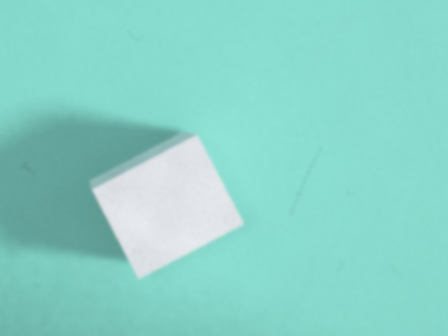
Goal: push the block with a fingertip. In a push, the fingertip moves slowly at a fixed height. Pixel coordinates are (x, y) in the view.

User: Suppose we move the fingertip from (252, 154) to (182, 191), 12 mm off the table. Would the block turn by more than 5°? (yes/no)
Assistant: no
